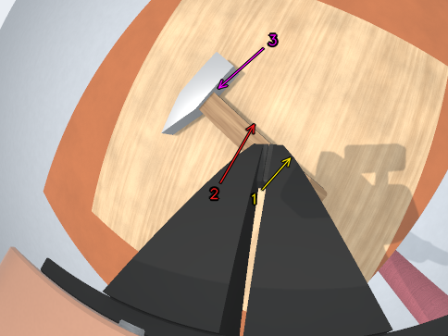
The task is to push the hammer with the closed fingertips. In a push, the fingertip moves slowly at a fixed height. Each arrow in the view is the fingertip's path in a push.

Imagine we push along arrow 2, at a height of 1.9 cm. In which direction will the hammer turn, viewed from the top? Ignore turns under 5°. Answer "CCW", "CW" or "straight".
CCW
